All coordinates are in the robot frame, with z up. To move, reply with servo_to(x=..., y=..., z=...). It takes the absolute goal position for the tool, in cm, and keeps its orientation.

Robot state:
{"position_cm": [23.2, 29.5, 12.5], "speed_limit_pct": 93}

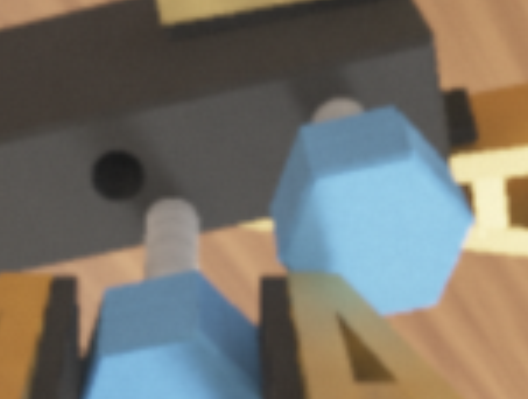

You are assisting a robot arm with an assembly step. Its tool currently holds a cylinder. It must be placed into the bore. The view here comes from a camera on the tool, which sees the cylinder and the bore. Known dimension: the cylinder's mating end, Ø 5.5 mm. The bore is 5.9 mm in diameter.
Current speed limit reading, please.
93%
